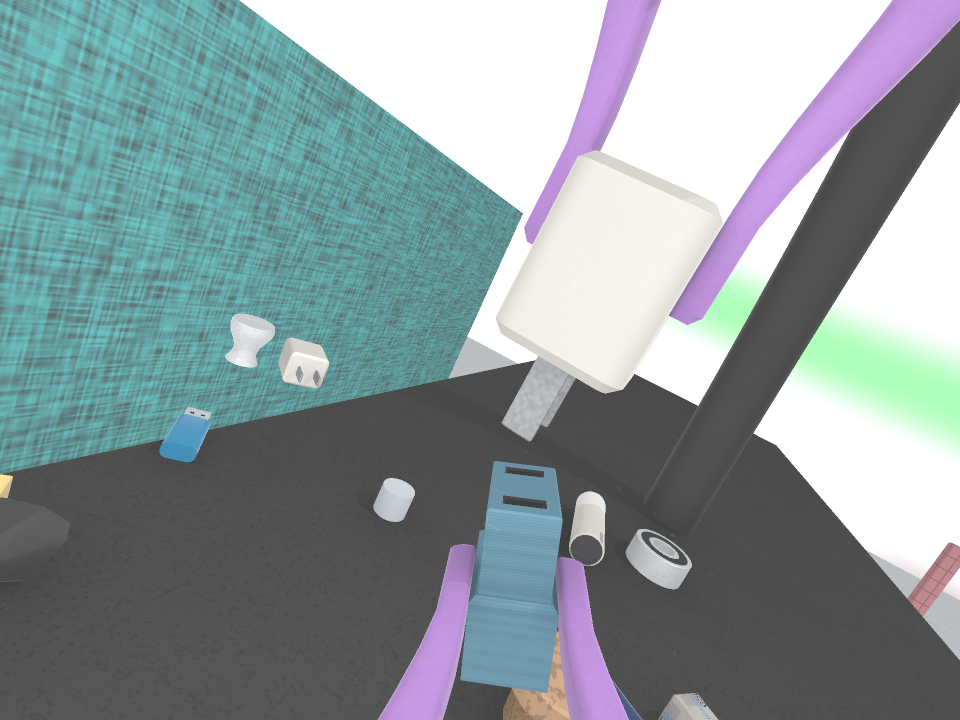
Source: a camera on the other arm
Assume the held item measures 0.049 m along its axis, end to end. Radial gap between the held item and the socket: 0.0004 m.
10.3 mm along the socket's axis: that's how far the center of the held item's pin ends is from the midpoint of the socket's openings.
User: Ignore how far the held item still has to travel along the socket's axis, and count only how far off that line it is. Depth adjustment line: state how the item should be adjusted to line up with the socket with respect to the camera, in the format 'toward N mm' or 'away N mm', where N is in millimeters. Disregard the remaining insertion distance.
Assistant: toward 5.0 mm

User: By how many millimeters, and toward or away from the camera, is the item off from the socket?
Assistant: 5.0 mm away from the camera.

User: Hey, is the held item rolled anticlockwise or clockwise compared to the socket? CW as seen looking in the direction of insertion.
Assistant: clockwise

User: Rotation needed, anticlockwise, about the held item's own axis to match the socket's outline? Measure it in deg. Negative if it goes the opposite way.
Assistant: 18

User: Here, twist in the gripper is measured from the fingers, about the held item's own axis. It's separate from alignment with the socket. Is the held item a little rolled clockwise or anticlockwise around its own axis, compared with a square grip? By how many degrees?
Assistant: 0°

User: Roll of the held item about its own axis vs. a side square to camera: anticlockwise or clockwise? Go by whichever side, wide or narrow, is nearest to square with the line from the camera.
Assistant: clockwise

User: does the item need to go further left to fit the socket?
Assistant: no
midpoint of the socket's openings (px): x=524, y=486
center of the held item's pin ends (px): x=525, y=425
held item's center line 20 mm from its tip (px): x=575, y=336
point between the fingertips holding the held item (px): x=604, y=282
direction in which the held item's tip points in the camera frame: [-0.44, 0.86, 0.25]
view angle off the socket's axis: 64°
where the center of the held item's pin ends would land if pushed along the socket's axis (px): x=519, y=474
